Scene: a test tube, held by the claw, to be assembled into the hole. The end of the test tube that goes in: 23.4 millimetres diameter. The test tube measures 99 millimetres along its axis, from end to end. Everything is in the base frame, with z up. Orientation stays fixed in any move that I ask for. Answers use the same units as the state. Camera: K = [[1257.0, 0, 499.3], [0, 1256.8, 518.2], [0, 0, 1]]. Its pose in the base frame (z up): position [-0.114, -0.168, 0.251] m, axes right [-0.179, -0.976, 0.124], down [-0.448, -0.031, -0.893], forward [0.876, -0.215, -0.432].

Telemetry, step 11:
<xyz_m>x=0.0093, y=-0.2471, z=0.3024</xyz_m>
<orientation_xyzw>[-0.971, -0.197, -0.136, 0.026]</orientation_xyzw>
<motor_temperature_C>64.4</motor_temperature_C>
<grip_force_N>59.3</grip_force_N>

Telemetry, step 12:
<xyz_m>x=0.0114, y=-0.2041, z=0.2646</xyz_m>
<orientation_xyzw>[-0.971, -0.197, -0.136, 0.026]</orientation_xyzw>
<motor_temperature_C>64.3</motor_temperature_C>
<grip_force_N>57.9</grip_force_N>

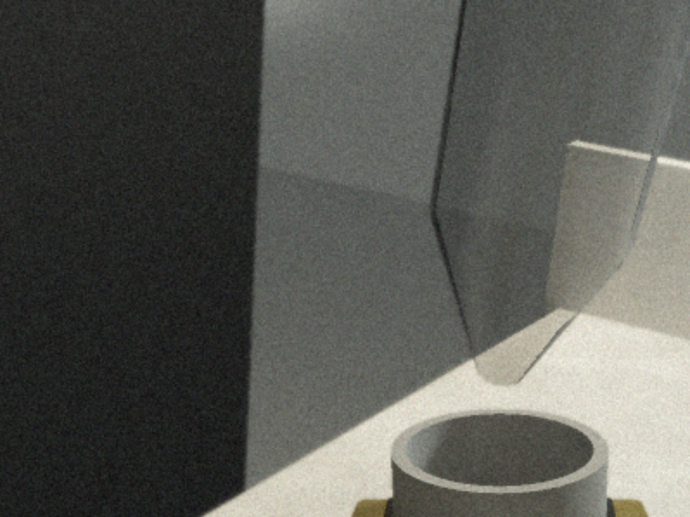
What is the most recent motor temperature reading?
64.3 C

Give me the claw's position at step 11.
x=0.0093, y=-0.2471, z=0.3024

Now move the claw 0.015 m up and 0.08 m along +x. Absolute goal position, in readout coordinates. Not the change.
x=0.0914, y=-0.2041, z=0.2796
